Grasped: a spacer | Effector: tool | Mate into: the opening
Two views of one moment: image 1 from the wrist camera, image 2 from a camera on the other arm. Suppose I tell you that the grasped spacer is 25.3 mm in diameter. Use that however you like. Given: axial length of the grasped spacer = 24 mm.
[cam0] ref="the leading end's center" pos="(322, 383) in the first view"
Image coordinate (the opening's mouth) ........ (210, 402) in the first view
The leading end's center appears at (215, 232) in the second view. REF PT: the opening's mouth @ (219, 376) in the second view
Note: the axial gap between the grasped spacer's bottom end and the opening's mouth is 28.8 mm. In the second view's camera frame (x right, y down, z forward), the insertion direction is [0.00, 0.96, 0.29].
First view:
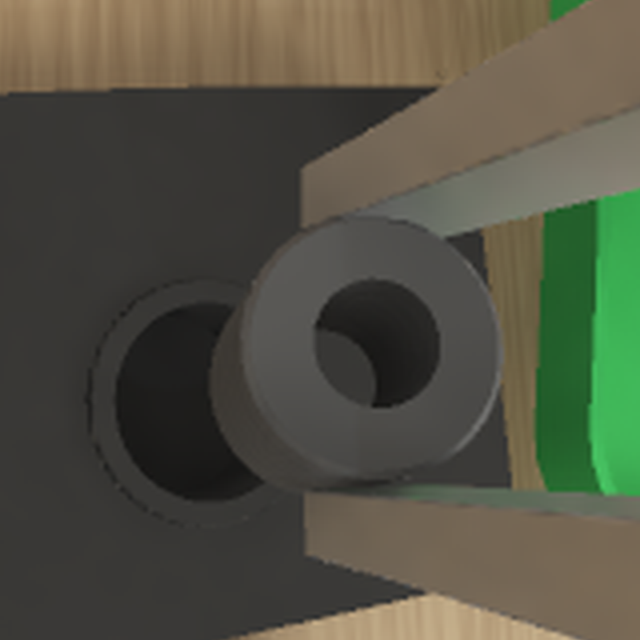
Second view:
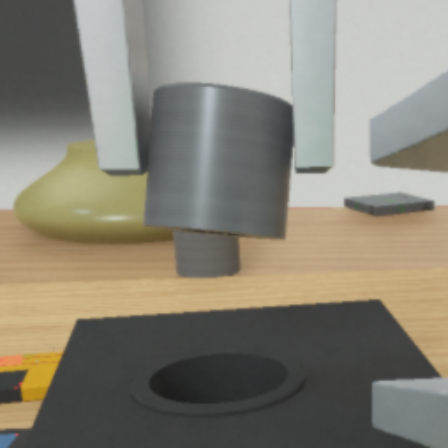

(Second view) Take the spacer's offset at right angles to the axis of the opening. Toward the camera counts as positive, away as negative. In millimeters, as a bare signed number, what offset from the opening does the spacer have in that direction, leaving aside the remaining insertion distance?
2.4
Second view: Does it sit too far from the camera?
No.
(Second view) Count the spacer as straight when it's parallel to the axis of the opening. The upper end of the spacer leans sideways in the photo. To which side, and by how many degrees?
Right, 8°
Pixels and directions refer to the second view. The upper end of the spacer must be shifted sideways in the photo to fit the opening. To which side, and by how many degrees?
Left, 8°
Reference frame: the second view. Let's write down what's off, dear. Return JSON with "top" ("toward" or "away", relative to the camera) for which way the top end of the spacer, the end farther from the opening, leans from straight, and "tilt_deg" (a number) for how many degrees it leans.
{"top": "away", "tilt_deg": 13}
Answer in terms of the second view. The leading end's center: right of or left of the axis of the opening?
Right
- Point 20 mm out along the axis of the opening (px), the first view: (272, 397)
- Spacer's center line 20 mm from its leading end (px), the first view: (366, 351)
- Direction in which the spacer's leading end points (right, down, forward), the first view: [-0.24, 0.14, 0.96]
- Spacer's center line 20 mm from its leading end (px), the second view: (224, 122)
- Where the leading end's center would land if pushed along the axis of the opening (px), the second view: (225, 380)
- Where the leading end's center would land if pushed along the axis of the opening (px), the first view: (226, 392)
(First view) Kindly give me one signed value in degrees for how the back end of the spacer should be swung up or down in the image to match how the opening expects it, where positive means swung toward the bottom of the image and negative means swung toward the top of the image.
+8°
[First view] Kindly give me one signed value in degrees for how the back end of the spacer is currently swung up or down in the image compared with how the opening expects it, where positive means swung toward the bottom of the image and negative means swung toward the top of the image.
-8°
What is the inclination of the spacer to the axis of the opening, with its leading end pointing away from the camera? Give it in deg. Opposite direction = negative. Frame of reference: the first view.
14
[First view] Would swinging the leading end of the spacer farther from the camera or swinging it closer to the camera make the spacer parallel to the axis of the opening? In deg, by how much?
Closer, 14 degrees
